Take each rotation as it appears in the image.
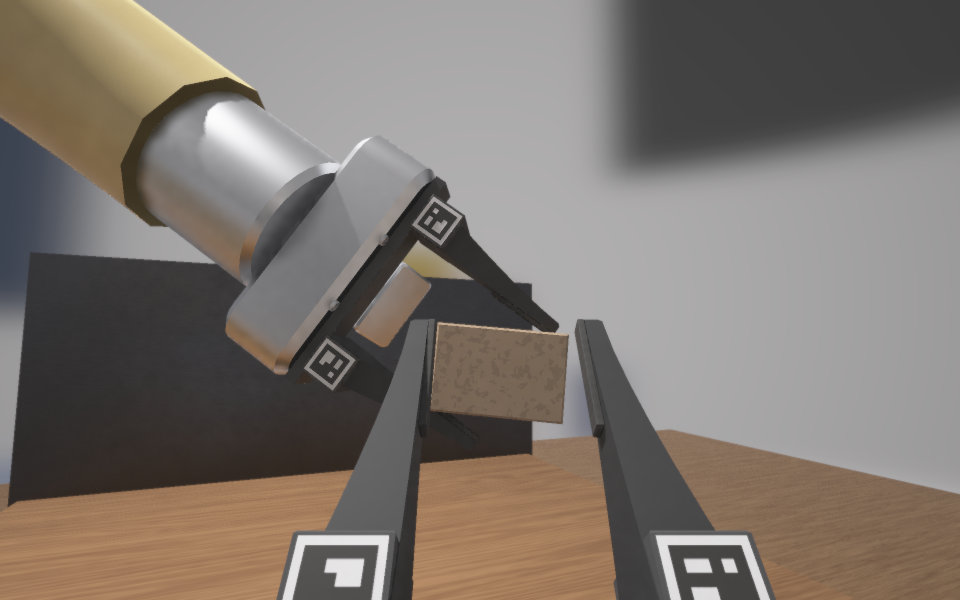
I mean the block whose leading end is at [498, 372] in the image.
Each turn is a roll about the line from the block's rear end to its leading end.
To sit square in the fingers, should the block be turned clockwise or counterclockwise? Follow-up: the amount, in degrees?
31° clockwise
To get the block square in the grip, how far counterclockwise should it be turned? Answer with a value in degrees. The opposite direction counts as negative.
-31
